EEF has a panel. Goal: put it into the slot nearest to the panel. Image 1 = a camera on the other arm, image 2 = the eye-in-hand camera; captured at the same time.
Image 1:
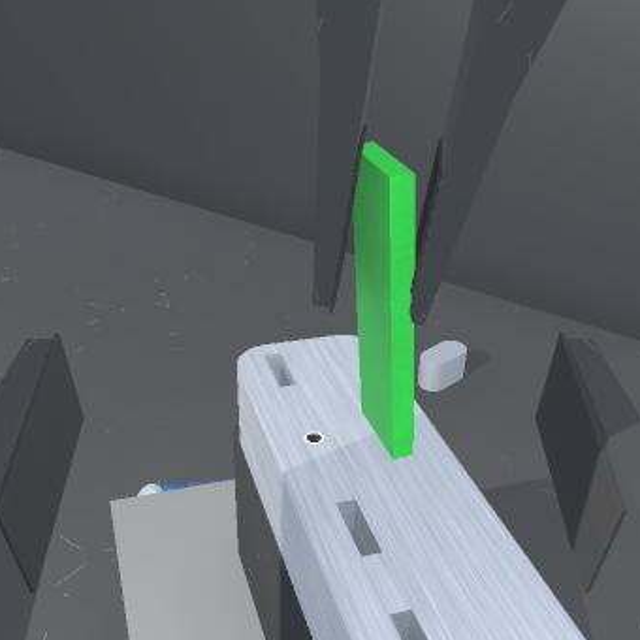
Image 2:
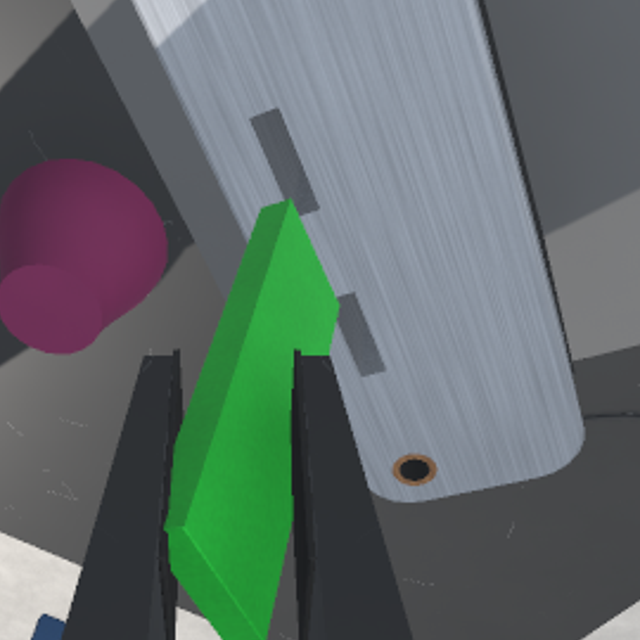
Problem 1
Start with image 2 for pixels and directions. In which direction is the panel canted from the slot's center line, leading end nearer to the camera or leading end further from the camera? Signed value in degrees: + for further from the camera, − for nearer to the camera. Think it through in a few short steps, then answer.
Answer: If it were straight, the panel would be seen about 31° from end-on
It's seen about 34° from end-on
Its back end leans 34 - 31 = 3° further from the camera, so its leading end points nearer to the camera
Final answer: -3
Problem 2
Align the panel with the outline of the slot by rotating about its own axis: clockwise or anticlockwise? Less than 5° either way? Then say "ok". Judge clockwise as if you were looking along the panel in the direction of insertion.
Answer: ok
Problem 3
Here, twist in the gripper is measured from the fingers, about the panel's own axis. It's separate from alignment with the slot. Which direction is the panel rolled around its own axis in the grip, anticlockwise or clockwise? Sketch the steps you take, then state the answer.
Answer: Across its leading end, its midline runs from (287, 261) to (316, 253)
Square in the fingers, that would run from (285, 255) to (317, 259)
So it's rolled about 26° anticlockwise
Final answer: Anticlockwise
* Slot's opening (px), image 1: (358, 526)
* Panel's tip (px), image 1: (386, 432)
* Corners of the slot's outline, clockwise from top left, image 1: (335, 503), (355, 499), (382, 552), (361, 556)
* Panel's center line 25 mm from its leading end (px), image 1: (384, 339)
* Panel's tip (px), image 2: (301, 257)
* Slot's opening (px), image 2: (285, 165)
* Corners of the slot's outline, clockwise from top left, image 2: (248, 118), (278, 107), (320, 209), (292, 218)
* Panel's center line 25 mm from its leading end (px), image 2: (272, 360)
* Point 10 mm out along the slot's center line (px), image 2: (280, 192)
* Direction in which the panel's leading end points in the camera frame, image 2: [0.20, -0.69, 0.69]
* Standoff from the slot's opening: 30.3 mm
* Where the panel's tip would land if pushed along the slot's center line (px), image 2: (313, 166)
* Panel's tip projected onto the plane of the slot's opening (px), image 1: (377, 528)
